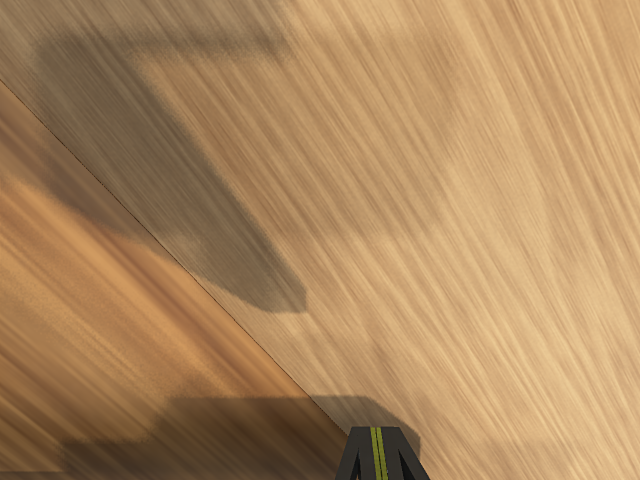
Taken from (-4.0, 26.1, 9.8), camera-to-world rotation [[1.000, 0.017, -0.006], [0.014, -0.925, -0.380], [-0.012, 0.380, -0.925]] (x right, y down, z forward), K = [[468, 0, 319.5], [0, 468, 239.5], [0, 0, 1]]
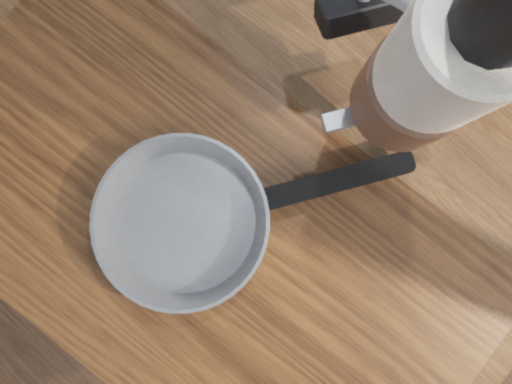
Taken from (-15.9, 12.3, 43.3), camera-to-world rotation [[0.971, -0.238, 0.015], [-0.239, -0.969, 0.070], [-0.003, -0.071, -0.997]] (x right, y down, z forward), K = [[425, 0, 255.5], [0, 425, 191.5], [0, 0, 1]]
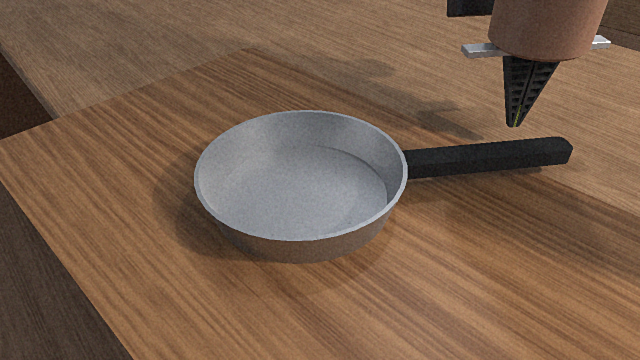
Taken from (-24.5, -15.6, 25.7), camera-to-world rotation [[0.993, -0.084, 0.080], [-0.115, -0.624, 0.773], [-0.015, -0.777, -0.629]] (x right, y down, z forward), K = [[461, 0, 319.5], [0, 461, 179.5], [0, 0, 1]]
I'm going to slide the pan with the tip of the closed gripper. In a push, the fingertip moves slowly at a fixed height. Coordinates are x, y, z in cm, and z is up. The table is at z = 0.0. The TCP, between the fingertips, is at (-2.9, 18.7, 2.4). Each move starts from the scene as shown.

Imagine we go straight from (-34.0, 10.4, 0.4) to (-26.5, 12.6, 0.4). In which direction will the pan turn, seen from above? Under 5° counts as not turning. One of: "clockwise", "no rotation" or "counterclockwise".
no rotation

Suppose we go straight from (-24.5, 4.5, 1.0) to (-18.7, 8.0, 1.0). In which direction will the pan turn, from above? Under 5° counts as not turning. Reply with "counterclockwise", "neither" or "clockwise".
counterclockwise

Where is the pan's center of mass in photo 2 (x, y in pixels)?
(195, 219)

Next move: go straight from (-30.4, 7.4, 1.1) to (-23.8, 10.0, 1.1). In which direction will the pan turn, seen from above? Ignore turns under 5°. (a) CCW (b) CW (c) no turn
a

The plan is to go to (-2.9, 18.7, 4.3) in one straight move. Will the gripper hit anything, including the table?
No.

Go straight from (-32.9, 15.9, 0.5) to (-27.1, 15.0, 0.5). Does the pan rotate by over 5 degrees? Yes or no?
No
